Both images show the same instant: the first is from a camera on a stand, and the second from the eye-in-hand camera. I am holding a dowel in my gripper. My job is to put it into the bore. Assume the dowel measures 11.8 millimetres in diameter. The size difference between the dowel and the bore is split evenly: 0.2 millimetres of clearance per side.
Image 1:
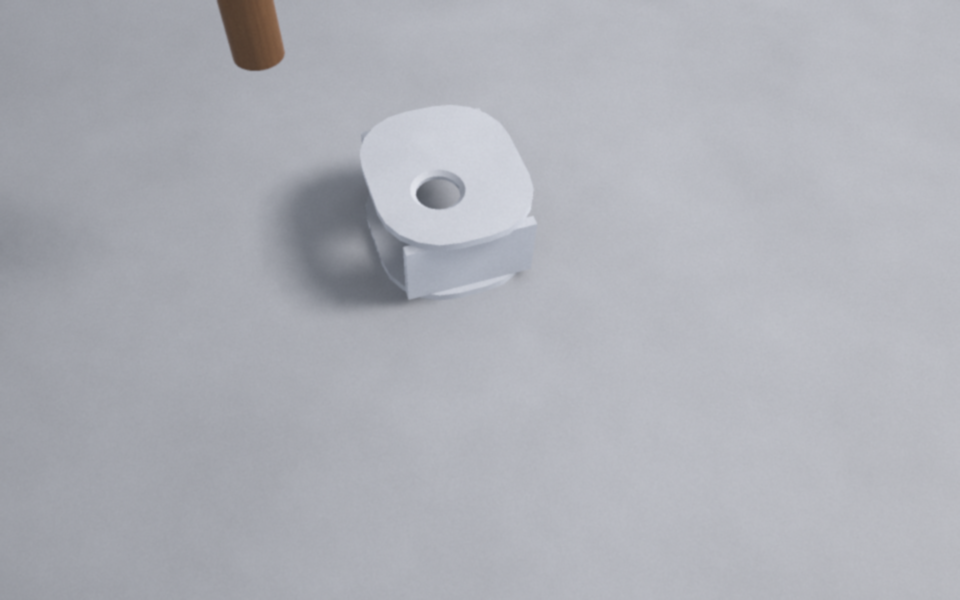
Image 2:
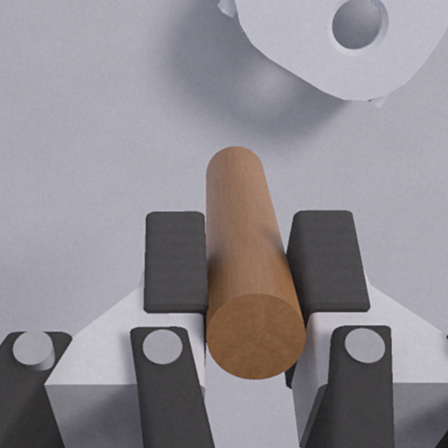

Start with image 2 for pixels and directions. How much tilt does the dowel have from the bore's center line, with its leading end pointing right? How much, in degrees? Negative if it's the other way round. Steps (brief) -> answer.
Leading end at (234, 174)
50 mm back along its center line: (248, 276)
If it were straight, that would be at (262, 276)
The difference has a component of 14.1 px left
At about 7.08 px/mm, that's 14.1 / 7.08 = 2.0 mm
Its rear end leans asin(2.0 / 50) = 2° that way, so its leading end points right
Answer: 2
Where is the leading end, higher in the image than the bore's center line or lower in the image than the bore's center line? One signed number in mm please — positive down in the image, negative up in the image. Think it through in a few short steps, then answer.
Leading end at (234, 174), bore at (358, 24)
Gap along the axis ≈ 41.3 mm
Pushed straight in, it lands at (222, 127)
Its miss has a component of 103.1 px down in the image
Scale that way ≈ 4.06 px/mm
Offset = 103.1 / 4.06 = 25.4 mm
Answer: 25.4
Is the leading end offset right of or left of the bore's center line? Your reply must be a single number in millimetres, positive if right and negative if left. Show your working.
Leading end at (234, 174), bore at (358, 24)
Gap along the axis ≈ 41.3 mm
Pushed straight in, it lands at (222, 127)
Its miss has a component of 129.1 px left
Scale that way ≈ 4.0 px/mm
Offset = 129.1 / 4.0 = 32.3 mm
Answer: -32.3
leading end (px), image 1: (258, 54)
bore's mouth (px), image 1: (437, 189)
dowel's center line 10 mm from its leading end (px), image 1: (249, 17)
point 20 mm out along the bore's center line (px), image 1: (437, 134)
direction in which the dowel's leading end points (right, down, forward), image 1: [-0.01, 0.61, 0.79]
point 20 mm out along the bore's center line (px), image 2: (379, 34)
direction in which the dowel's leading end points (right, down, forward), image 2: [0.04, -0.39, 0.92]
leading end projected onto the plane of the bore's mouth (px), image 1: (286, 179)
